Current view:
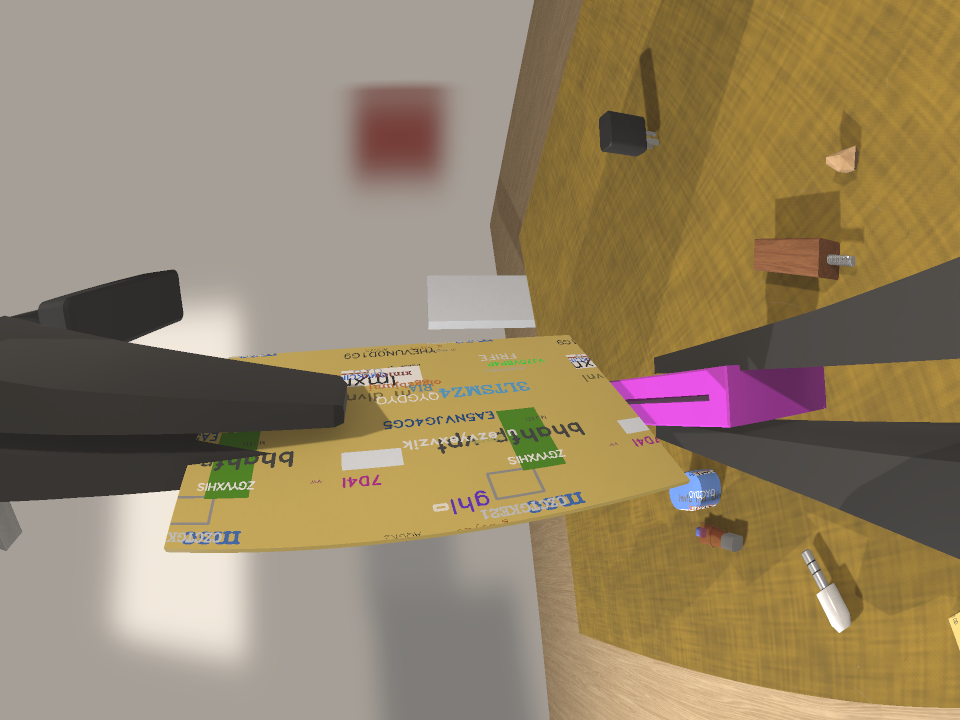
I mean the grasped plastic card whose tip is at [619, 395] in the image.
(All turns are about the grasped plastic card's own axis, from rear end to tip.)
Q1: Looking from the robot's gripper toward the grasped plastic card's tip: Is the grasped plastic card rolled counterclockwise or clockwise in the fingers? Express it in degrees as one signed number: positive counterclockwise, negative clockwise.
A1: -14.5
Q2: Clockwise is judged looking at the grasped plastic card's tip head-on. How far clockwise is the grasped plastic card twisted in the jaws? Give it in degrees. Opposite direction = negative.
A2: -14.5
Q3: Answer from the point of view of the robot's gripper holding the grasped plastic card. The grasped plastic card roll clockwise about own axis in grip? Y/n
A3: Yes
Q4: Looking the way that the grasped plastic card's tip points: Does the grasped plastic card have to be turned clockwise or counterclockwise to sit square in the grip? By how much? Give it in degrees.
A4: Counterclockwise, 14.5°
